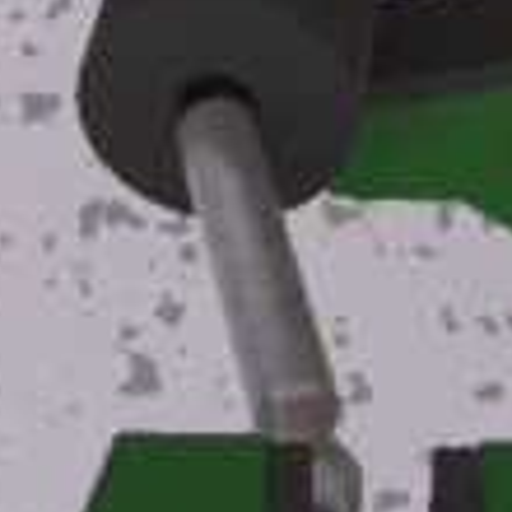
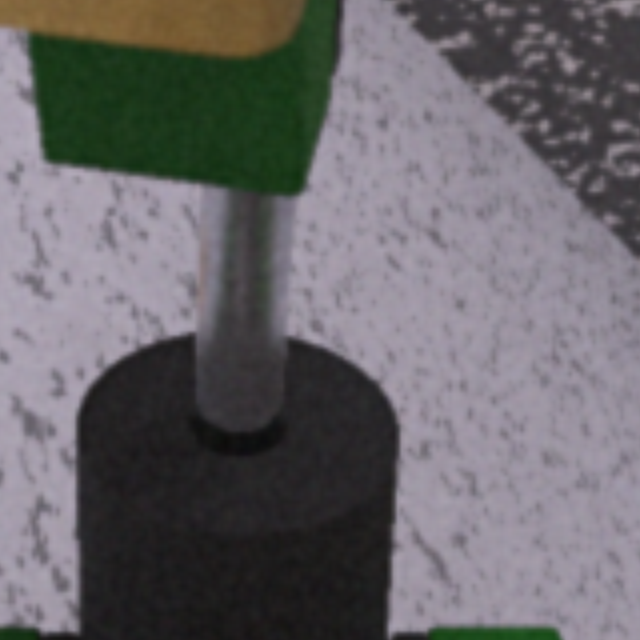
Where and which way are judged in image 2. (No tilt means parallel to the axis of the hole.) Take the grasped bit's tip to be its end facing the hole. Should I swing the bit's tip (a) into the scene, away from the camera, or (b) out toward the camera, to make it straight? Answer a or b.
b
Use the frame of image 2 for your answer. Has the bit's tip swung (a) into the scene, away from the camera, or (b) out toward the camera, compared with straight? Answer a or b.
a
